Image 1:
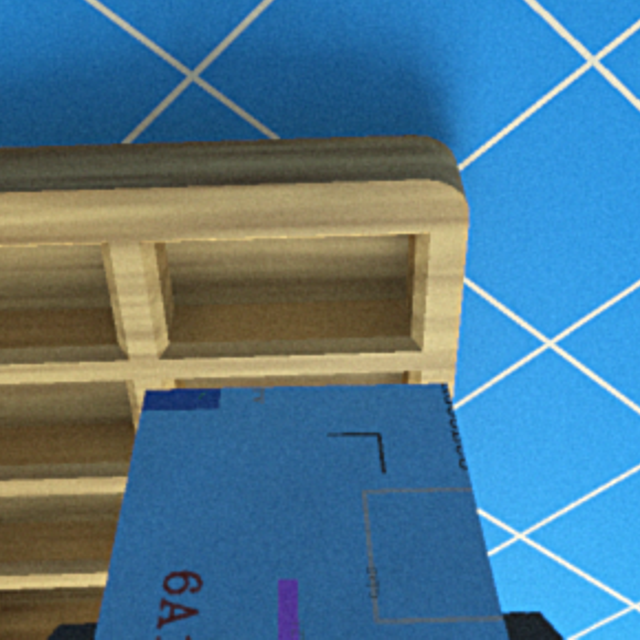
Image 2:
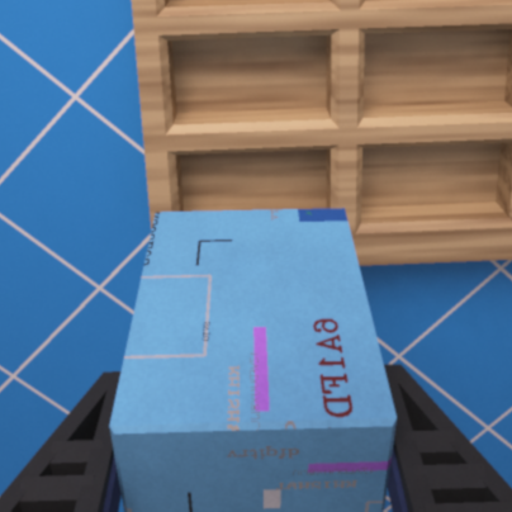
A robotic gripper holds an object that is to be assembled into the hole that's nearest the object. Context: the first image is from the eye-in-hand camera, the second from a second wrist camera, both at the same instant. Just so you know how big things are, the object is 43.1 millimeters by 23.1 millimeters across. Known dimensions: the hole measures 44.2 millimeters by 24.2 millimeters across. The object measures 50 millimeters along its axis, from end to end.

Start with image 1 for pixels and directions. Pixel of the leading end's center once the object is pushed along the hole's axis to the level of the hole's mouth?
(296, 305)

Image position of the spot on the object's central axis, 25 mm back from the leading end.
(300, 592)

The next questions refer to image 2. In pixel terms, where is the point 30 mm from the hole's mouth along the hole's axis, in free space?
(257, 256)

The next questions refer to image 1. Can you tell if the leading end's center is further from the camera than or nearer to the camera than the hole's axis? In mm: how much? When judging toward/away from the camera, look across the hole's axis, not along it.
Further, 2 mm

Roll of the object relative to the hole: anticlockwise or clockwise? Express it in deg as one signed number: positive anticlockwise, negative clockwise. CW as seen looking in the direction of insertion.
-1

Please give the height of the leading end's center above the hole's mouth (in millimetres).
29 mm

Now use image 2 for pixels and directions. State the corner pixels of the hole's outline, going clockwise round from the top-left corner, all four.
(174, 157), (331, 151), (331, 228), (180, 234)

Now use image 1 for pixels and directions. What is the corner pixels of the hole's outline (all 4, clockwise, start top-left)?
(152, 249), (417, 241), (412, 344), (167, 351)

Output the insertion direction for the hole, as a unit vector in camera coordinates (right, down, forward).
[-0.02, -0.54, 0.84]

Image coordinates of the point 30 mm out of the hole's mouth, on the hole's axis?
(288, 444)

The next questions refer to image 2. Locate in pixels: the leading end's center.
(250, 247)

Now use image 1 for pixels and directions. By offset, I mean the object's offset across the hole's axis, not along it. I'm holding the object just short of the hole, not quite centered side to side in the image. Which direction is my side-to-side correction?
Leftward.

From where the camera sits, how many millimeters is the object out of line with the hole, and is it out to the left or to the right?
1 mm, to the right

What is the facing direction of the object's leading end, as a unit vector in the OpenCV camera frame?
[-0.02, -0.40, 0.91]

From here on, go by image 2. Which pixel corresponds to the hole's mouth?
(254, 193)

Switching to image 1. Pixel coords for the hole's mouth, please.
(287, 299)

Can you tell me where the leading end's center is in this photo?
(297, 444)

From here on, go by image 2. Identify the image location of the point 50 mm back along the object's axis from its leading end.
(254, 473)

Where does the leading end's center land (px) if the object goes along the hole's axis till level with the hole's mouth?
(249, 188)

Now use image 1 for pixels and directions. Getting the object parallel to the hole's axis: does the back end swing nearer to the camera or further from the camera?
Further
